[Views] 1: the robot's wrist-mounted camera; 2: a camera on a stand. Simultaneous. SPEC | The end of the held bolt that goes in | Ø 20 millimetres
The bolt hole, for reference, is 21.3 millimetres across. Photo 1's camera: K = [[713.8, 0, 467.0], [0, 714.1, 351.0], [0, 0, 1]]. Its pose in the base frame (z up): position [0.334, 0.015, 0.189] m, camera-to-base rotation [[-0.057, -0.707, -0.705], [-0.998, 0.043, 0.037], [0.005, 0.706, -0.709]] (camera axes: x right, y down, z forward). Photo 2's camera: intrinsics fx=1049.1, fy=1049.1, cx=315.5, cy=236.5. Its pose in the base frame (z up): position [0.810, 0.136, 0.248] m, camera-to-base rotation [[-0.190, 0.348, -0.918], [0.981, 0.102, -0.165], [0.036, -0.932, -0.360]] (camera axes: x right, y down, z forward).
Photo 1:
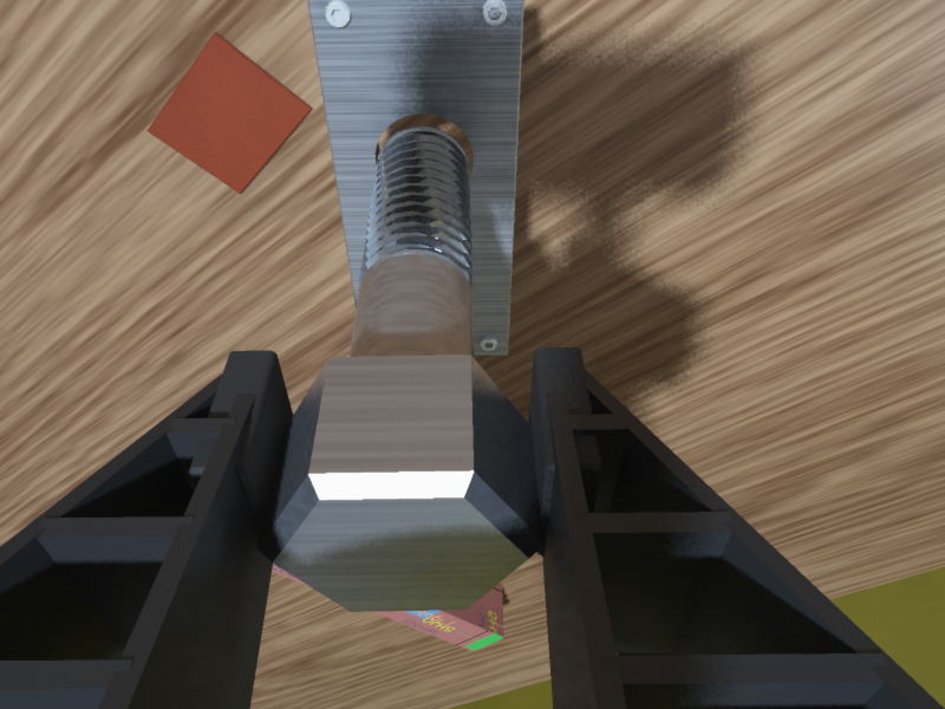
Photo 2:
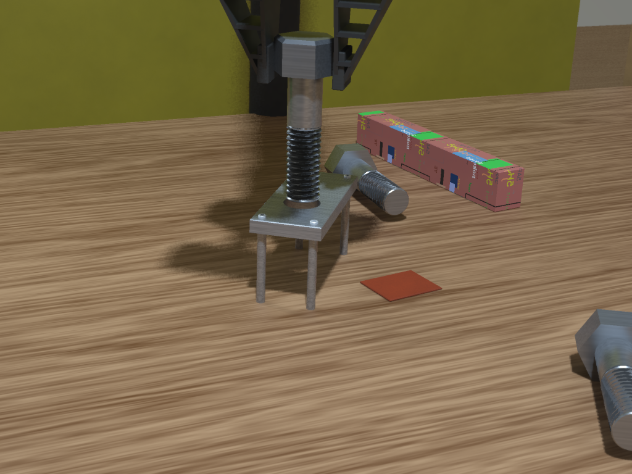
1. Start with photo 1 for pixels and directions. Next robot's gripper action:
It's lined up and straight, so push it straight in.
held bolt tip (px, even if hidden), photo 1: [423, 166]
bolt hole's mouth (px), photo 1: [424, 160]
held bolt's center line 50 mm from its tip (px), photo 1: [414, 326]
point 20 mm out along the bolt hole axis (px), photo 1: [420, 212]
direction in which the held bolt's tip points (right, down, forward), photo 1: [-0.01, -0.71, 0.71]
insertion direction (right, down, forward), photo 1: [0.00, -0.71, 0.71]
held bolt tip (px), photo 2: [302, 197]
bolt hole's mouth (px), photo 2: [302, 202]
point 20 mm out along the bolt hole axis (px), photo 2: [303, 169]
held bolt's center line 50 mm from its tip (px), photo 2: [304, 112]
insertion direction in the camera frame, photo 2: [-0.04, 0.93, 0.36]
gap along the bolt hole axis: 2.9 mm
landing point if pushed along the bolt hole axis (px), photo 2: [302, 202]
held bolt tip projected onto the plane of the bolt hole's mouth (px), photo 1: [423, 159]
